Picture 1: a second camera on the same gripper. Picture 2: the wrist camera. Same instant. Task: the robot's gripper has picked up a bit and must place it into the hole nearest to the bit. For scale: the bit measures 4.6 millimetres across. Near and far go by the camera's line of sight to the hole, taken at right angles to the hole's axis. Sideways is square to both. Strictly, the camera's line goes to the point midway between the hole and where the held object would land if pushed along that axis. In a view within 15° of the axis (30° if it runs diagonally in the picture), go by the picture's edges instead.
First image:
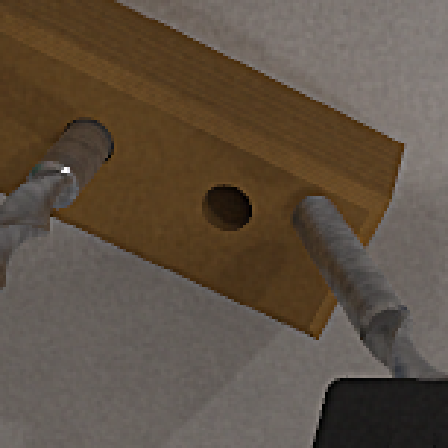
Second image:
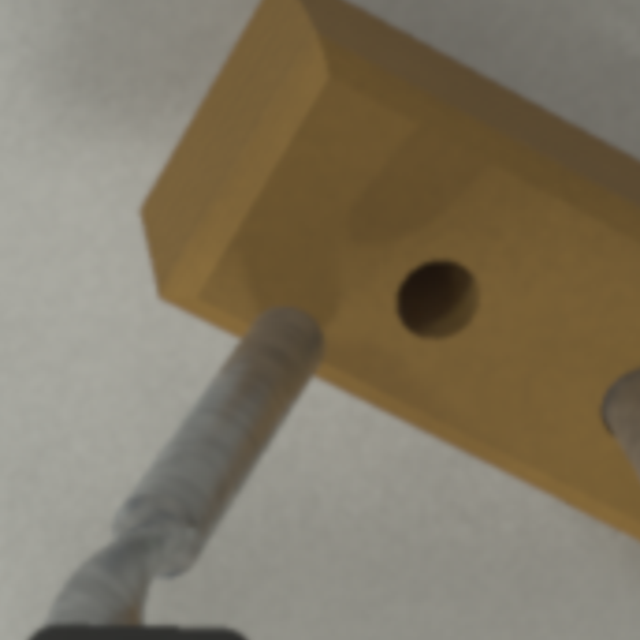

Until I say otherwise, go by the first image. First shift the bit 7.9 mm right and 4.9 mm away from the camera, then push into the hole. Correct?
No. That move goes the wrong way. Tilt the bit's tail end 18.8° left and 10.5° away from the camera, pivoting on its leading end. Shift the bit 7.9 mm left and 4.9 mm away from the camera. Then guide it straight in.
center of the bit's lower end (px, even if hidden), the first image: (313,216)
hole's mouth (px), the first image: (226,208)
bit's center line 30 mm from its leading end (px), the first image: (401,349)
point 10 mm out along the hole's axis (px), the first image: (205,249)
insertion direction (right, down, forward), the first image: [0.02, -0.46, 0.89]
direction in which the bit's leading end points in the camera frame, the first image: [-0.35, -0.42, 0.84]
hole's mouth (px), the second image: (437,299)
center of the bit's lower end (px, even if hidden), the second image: (288,341)
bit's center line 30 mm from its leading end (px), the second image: (130,574)
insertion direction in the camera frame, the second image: [-0.01, -0.46, 0.89]
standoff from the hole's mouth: 4.0 mm
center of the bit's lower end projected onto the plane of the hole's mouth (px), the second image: (279,315)
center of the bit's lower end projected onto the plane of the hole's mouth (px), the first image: (319,200)

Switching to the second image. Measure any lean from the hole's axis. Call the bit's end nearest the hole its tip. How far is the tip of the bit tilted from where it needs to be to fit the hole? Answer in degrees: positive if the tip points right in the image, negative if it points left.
+19.7°

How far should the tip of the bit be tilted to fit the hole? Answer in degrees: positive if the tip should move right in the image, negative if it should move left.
-19.7°
